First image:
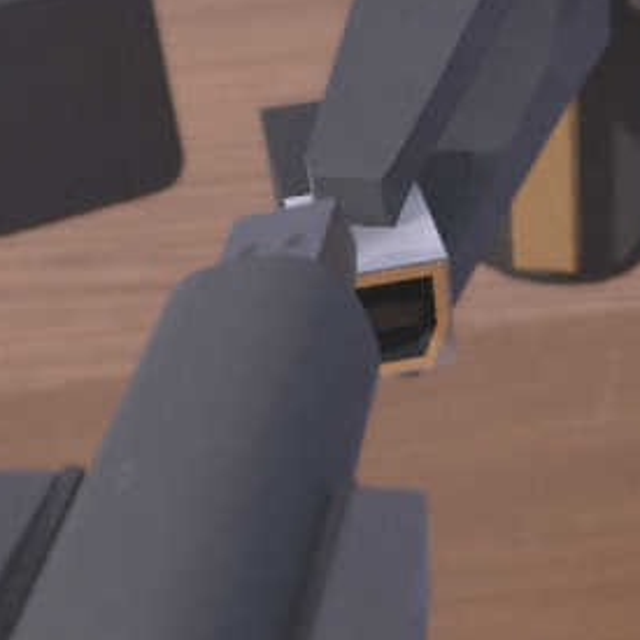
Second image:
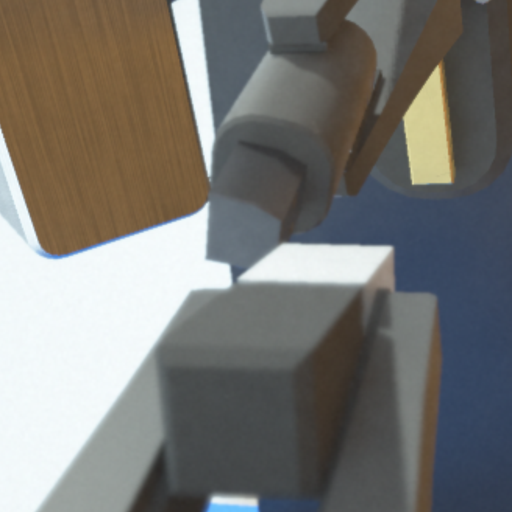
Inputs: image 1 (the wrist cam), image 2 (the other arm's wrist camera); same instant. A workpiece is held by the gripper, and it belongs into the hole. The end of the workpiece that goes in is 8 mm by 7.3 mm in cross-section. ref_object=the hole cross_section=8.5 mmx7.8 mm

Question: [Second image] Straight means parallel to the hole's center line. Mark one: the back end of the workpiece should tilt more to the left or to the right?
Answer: right
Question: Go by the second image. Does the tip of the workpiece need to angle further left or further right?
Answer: Further left
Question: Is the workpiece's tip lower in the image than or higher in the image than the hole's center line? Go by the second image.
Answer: higher
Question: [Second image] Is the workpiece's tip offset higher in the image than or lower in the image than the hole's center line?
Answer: higher
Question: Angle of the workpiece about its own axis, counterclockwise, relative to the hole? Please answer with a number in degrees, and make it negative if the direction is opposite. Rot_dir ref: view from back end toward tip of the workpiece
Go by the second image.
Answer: 13
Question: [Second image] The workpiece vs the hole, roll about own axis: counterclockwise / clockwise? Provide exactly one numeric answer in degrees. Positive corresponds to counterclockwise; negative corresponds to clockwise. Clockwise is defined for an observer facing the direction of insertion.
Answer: 13
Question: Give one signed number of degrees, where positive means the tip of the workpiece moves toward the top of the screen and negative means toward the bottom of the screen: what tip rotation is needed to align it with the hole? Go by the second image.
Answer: 19
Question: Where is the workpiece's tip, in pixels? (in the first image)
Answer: [305, 248]
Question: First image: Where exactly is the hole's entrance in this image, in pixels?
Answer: [385, 323]
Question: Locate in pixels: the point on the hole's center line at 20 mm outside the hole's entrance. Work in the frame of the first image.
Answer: [438, 477]
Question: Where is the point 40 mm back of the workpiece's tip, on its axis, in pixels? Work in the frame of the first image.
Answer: [175, 625]
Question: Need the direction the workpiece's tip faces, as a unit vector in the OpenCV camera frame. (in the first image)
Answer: [0.03, -0.66, 0.75]
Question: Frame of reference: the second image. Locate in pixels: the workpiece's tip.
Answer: [243, 236]
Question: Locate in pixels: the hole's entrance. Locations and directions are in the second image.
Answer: [340, 302]
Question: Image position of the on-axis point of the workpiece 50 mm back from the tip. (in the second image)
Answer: [332, 52]
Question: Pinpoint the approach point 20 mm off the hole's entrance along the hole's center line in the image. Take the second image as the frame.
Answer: [380, 254]
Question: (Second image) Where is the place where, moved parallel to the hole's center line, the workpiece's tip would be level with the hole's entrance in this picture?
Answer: [233, 243]
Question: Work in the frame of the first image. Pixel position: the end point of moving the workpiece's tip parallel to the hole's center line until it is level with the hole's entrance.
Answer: [299, 228]
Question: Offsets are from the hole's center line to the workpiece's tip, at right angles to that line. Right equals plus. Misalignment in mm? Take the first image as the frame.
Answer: -4.2 mm
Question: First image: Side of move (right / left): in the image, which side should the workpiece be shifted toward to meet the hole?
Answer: Right
